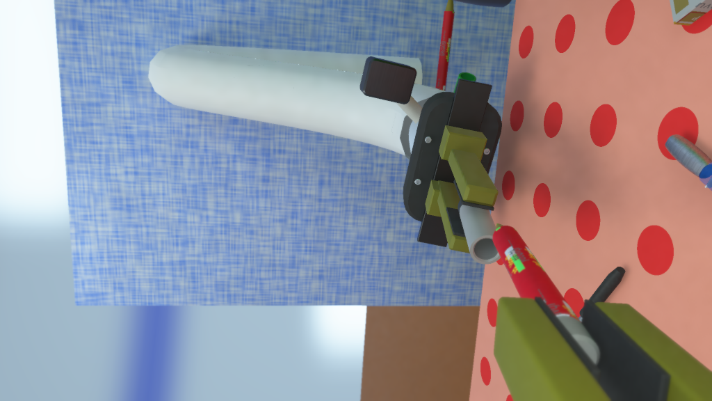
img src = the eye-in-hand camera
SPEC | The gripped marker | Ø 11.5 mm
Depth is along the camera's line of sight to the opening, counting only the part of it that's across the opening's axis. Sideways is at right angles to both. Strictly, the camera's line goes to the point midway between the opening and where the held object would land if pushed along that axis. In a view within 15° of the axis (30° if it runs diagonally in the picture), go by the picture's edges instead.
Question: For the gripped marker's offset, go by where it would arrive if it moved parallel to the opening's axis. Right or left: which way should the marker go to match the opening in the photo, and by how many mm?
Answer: Left, 9.3 mm
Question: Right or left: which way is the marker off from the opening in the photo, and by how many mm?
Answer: Right, 9.3 mm
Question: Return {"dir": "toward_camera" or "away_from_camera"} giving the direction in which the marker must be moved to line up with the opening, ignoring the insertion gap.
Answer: {"dir": "away_from_camera"}
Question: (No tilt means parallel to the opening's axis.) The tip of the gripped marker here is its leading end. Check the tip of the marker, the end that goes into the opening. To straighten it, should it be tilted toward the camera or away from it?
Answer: Toward the camera
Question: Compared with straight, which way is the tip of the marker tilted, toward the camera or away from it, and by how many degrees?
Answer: Away from the camera, 11.4°
